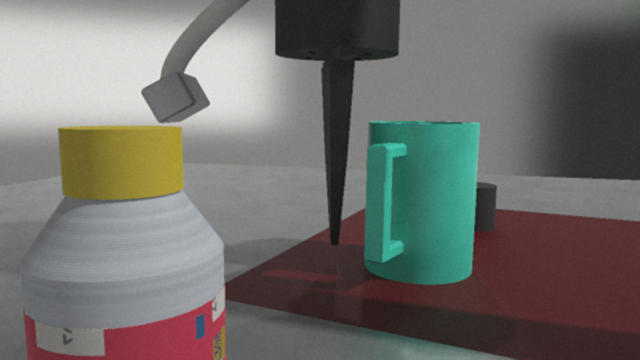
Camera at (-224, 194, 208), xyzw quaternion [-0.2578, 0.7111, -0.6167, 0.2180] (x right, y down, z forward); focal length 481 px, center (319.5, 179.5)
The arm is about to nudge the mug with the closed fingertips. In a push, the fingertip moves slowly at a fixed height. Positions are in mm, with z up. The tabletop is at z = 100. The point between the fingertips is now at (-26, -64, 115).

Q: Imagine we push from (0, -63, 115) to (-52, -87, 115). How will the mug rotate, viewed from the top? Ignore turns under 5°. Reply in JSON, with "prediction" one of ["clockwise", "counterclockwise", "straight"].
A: {"prediction": "straight"}
